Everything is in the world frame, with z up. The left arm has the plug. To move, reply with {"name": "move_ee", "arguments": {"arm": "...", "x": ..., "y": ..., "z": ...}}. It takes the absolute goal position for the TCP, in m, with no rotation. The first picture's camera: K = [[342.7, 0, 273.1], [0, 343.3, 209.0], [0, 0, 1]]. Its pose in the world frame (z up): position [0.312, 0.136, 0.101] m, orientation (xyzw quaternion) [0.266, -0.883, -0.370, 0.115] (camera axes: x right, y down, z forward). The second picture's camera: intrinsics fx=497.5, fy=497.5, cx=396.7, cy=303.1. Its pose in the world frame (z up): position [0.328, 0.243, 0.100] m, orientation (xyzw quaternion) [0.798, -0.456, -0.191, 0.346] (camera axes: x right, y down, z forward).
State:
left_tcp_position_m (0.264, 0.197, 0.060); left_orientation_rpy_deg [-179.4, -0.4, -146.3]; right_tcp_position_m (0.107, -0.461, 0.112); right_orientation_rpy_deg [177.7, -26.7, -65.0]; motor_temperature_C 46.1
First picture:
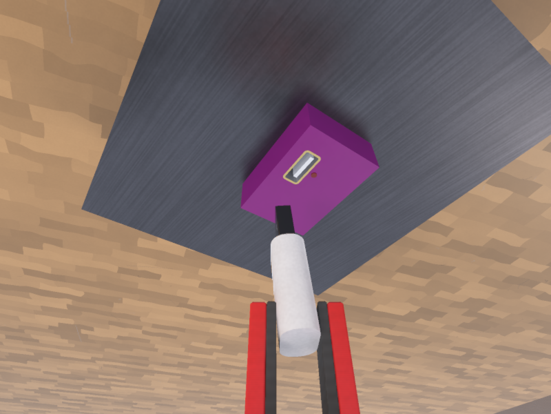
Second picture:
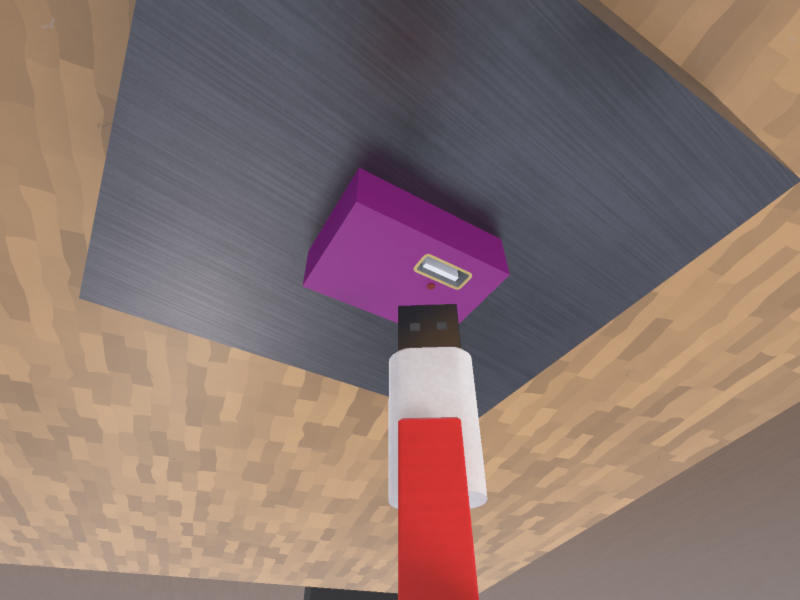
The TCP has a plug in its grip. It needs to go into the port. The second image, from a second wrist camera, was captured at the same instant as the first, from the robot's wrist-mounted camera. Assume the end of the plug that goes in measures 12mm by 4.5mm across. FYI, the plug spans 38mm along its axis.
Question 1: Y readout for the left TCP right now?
0.197 m

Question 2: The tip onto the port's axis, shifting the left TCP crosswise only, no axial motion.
{"name": "move_ee", "arguments": {"arm": "left", "x": 0.261, "y": 0.189, "z": 0.060}}

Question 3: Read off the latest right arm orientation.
[177.7, -26.7, -65.0]
